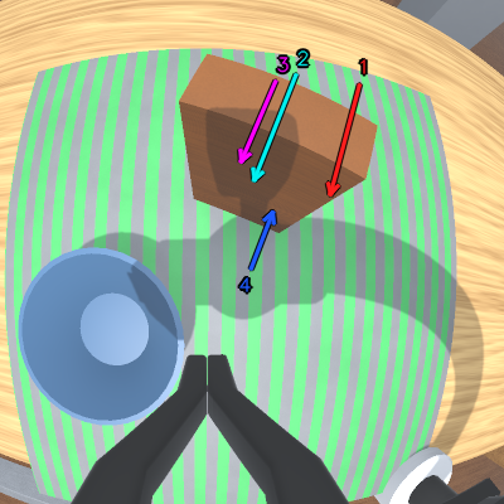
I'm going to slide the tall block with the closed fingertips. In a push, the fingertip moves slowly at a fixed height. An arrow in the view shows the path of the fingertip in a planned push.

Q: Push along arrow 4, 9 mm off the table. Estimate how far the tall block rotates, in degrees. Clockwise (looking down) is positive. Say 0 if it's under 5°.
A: -23
